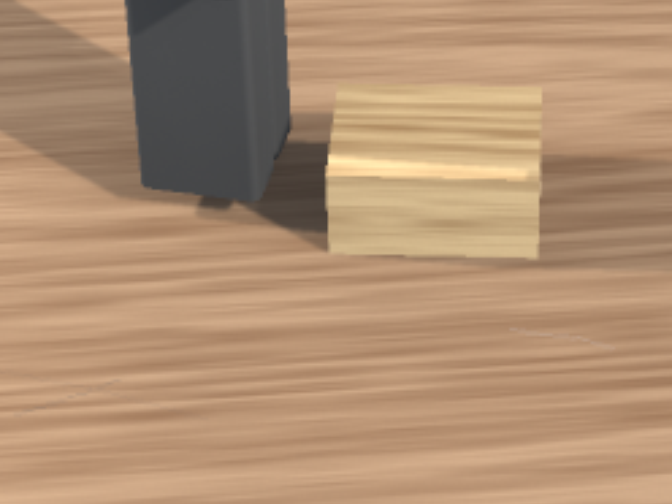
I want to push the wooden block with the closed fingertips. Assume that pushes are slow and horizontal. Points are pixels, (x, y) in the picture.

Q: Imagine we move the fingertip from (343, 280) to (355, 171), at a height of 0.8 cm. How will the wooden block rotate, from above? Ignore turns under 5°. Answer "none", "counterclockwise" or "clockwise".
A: clockwise
